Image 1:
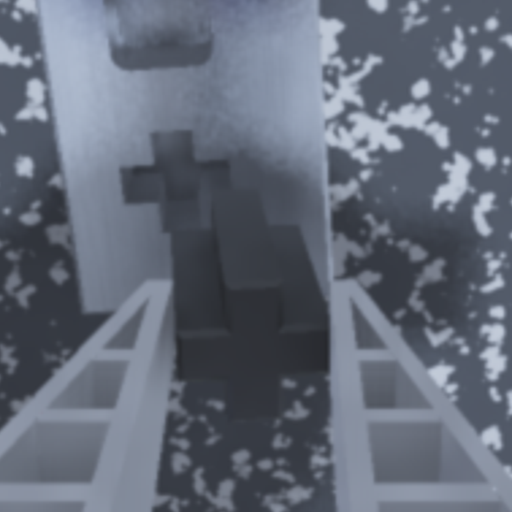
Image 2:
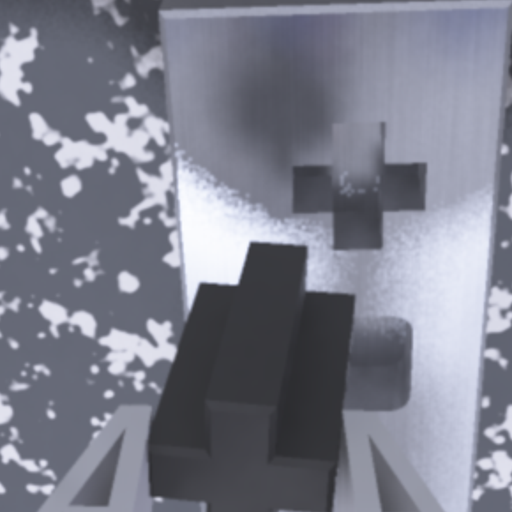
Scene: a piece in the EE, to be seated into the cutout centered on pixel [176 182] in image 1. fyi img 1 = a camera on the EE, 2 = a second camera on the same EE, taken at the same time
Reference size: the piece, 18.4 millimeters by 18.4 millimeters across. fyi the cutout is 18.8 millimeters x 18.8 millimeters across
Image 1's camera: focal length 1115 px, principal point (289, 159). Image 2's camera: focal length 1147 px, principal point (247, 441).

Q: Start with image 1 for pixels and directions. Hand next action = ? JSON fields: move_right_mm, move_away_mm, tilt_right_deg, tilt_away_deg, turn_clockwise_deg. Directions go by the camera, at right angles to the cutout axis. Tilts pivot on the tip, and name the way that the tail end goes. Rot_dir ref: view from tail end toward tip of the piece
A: {"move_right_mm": -10.1, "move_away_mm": 3.9, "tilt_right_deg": -4, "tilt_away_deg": 4, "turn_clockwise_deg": -4}
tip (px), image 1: (235, 247)
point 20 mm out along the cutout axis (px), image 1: (168, 231)
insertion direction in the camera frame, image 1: [-0.04, -0.37, 0.93]
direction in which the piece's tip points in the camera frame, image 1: [-0.12, -0.31, 0.94]
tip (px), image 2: (277, 309)
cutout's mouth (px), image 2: (358, 188)
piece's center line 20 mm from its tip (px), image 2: (255, 407)
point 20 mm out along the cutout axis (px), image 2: (363, 250)
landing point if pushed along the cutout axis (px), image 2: (283, 204)
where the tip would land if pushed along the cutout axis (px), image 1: (236, 166)

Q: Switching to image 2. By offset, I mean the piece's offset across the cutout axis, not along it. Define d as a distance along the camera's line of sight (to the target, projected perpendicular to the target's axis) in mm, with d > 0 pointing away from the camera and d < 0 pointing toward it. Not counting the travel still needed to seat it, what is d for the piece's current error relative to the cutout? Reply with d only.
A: 2

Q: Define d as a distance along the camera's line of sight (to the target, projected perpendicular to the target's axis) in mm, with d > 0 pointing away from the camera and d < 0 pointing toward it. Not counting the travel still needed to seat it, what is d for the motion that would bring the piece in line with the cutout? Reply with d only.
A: -2
